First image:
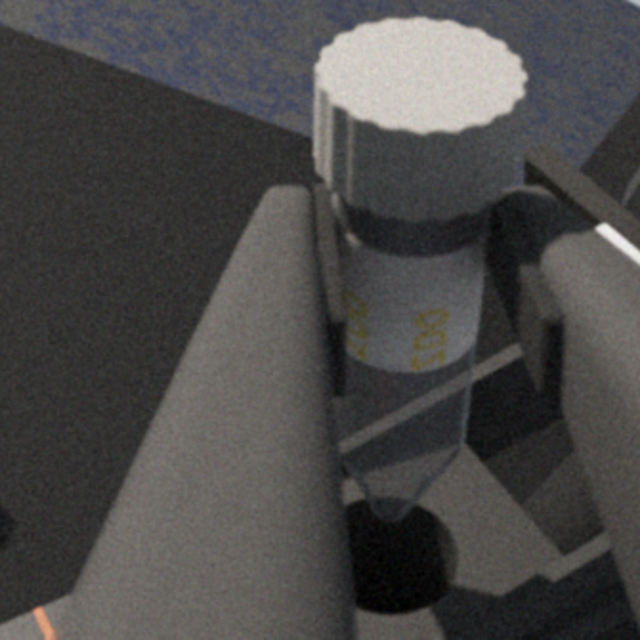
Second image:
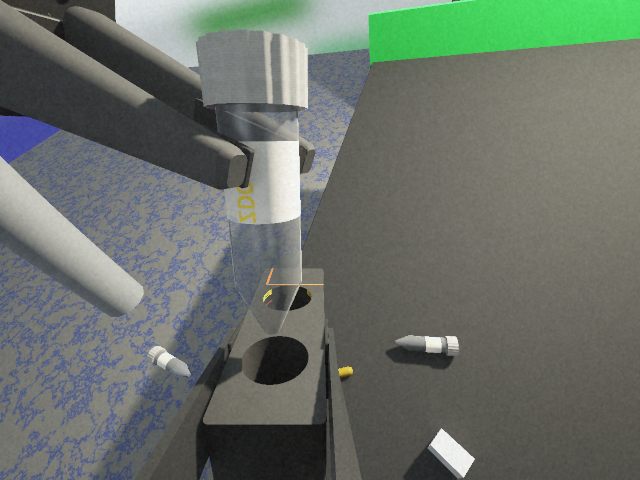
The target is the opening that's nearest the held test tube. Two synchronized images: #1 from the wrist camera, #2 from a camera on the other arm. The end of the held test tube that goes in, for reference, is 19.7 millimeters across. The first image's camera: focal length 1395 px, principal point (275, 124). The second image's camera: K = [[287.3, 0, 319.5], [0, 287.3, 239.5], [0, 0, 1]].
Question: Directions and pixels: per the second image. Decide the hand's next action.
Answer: It's lined up and straight, so push it straight in.
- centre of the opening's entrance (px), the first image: (386, 553)
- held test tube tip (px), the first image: (390, 508)
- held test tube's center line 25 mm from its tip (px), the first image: (398, 389)
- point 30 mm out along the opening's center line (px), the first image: (396, 417)
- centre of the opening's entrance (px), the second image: (275, 357)
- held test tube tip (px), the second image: (272, 329)
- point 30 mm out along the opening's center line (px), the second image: (270, 277)
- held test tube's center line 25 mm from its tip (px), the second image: (267, 258)
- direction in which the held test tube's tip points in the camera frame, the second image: [0.00, 0.94, 0.34]
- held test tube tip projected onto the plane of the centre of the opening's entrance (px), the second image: (274, 357)
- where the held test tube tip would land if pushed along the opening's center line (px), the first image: (386, 555)
